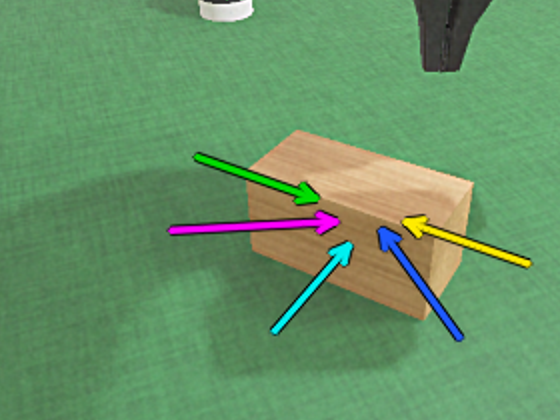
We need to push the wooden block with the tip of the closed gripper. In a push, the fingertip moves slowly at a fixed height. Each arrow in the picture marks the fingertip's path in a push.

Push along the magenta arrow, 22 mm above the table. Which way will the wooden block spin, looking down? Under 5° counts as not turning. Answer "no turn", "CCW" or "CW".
CW
